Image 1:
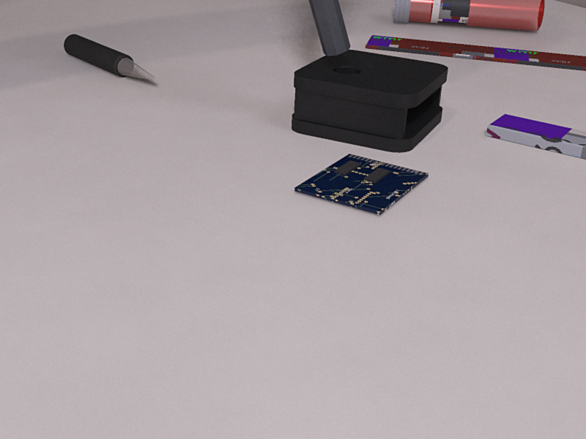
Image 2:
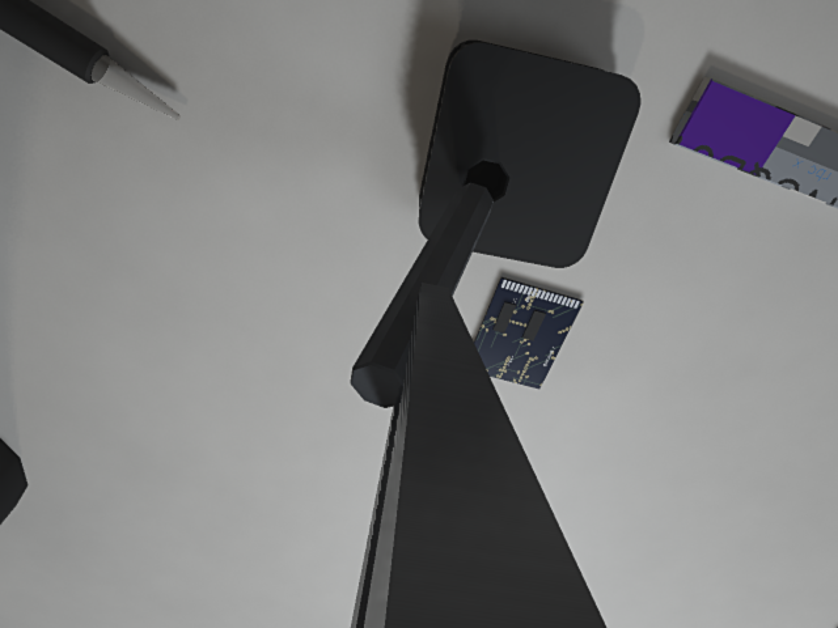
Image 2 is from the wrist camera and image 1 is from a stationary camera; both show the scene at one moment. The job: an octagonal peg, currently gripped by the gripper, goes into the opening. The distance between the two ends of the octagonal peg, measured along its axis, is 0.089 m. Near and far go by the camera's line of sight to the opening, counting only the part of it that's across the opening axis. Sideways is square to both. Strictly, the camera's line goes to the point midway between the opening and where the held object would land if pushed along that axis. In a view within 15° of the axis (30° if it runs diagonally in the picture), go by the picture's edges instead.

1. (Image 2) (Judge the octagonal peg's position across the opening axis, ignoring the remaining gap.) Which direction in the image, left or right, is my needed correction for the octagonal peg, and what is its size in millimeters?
Right, 6 mm

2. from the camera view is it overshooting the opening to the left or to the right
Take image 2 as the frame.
to the left

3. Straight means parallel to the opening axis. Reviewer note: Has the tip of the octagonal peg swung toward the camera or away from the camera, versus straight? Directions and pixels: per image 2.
The tip has swung 3° toward the camera.

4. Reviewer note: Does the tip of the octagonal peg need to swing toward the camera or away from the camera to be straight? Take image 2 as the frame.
The tip needs to swing 3° away from the camera.

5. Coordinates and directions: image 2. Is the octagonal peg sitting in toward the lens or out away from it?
out

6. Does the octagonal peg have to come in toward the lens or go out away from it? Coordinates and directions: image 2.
in

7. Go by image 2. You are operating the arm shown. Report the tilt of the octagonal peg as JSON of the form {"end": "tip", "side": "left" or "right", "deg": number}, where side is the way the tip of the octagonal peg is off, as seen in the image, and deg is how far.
{"end": "tip", "side": "right", "deg": 20}

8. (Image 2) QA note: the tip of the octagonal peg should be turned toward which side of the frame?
Left
